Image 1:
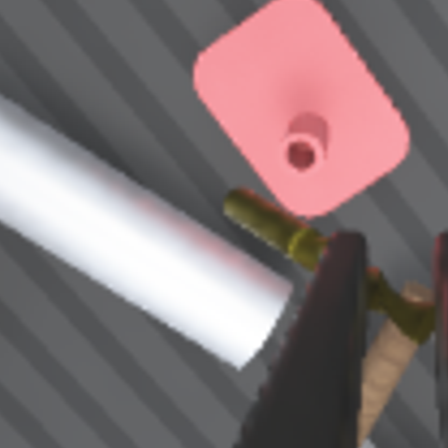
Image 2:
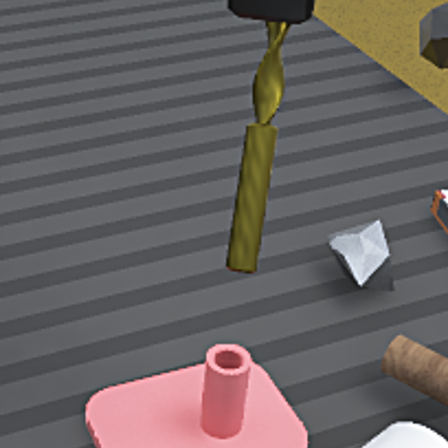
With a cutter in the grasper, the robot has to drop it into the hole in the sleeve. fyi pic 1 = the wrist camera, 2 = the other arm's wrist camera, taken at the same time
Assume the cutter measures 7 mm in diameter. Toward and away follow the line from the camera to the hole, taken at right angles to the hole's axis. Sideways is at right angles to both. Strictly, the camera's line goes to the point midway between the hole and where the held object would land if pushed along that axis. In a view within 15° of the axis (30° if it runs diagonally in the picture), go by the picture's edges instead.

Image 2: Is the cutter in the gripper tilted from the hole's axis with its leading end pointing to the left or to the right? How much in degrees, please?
Left, 2°
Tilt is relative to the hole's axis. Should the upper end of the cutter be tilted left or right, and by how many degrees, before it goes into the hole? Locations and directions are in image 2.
Left, 2 degrees
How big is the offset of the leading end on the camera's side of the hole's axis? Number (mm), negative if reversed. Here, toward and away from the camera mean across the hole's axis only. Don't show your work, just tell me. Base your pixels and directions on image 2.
9.4
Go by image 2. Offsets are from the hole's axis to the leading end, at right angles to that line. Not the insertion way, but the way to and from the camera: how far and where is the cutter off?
9.4 mm too close to the camera
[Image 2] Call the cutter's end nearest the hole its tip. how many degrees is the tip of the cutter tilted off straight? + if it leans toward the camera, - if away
+32°
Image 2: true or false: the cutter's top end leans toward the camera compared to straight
false
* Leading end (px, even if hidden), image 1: x=238, y=202
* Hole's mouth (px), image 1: x=300, y=155
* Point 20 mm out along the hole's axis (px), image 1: x=291, y=178
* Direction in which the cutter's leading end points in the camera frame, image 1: [-0.52, -0.26, 0.81]
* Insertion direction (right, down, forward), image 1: [0.00, -0.31, 0.95]
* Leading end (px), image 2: x=240, y=271
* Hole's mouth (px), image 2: x=228, y=358
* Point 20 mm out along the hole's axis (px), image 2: x=236, y=296
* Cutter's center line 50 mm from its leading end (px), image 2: x=275, y=43
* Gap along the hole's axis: 34.9 mm
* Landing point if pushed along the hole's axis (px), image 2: x=226, y=385
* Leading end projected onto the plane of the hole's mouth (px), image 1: x=261, y=159
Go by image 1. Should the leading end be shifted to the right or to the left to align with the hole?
Right
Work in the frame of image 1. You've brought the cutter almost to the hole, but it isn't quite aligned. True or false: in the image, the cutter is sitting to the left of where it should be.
True
